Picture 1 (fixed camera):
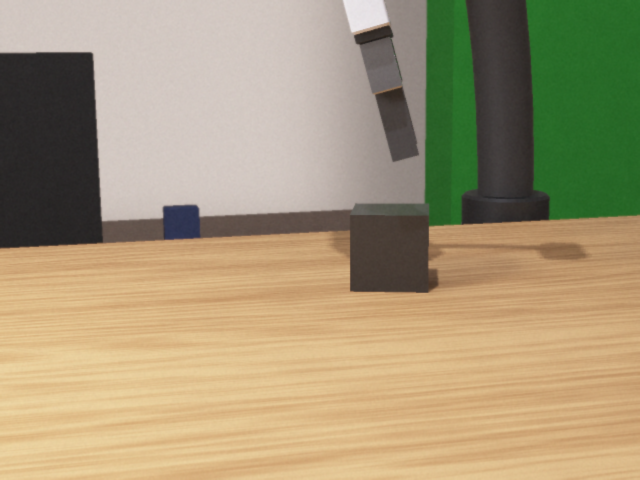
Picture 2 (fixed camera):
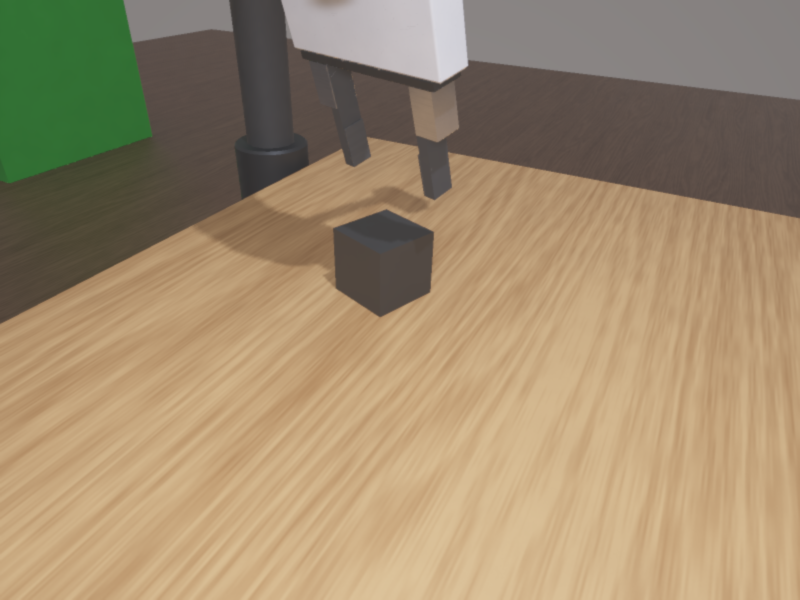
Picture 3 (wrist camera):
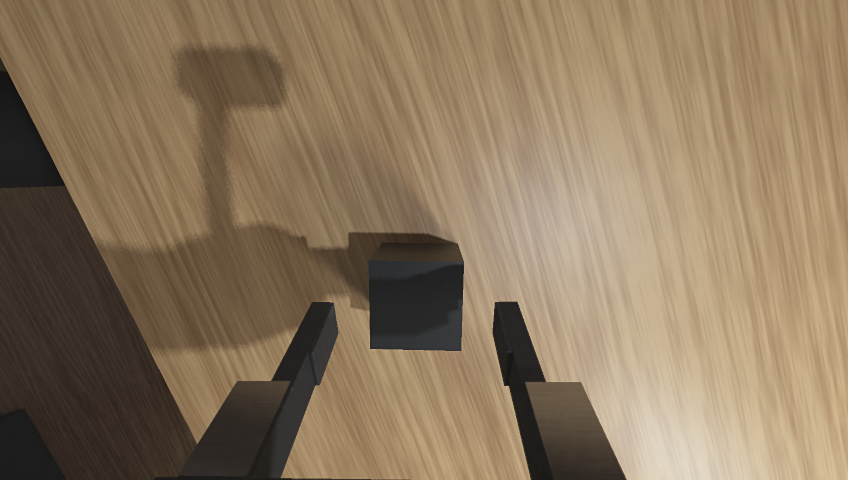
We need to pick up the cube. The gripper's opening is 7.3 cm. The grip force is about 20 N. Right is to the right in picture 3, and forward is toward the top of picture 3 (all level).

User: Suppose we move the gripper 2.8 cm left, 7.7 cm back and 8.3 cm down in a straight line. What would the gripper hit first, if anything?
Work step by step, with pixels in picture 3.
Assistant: Path of the gripper's tip: [414, 317] to [382, 371]
Height above the table: 9.6 cm to 1.3 cm
After 5.8 cm, a finger hits the cube at [458, 350].
Answer: The cube
